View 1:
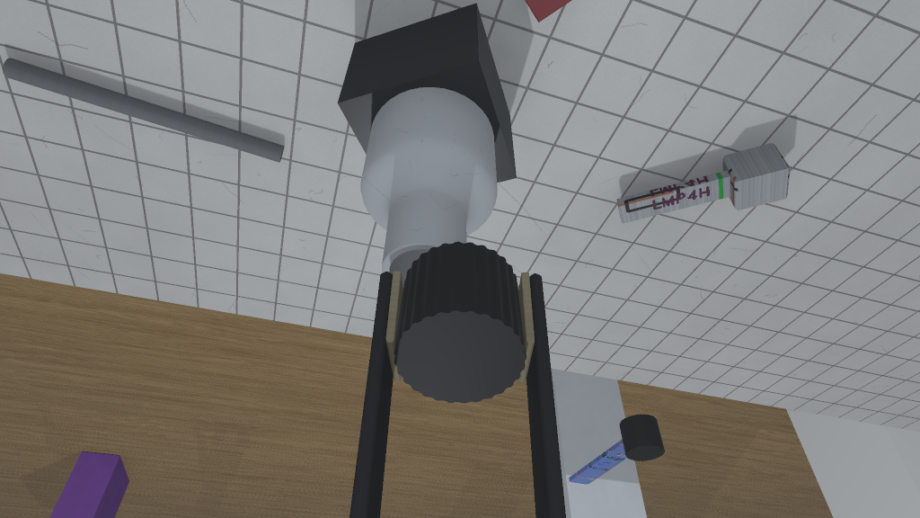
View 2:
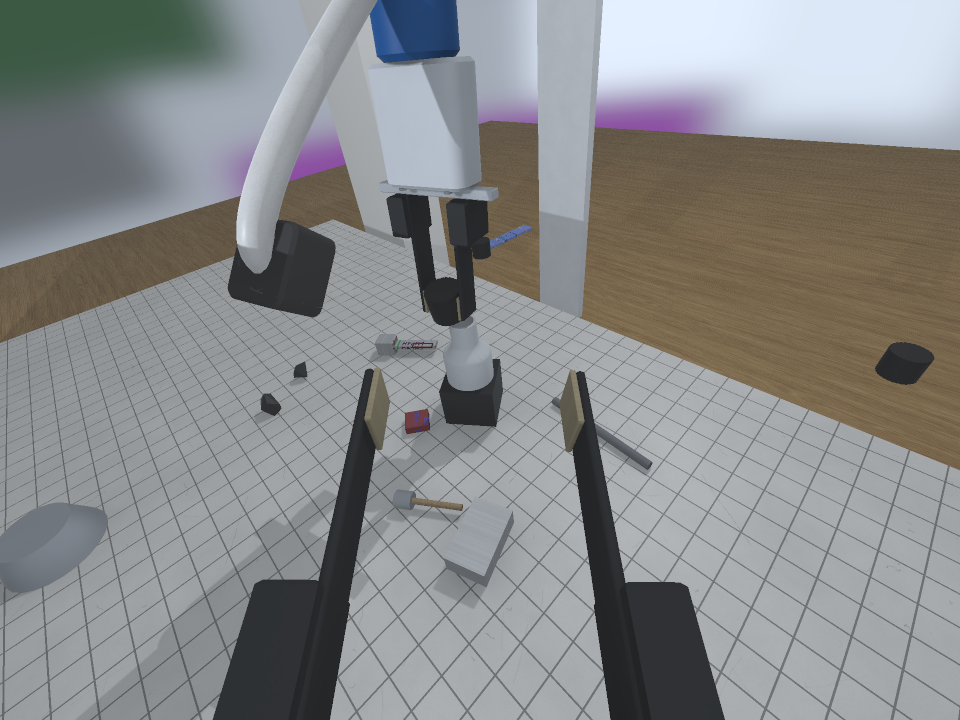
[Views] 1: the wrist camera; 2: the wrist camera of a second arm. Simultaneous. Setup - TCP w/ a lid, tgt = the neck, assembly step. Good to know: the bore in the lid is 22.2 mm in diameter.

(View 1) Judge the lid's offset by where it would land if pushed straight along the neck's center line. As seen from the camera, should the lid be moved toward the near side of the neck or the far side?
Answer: far

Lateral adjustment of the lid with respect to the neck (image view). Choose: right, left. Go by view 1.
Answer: Left

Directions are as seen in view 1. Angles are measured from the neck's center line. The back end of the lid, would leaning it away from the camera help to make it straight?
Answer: Yes

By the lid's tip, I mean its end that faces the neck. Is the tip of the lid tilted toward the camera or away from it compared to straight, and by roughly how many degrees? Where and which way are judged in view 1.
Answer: Away from the camera, 11°
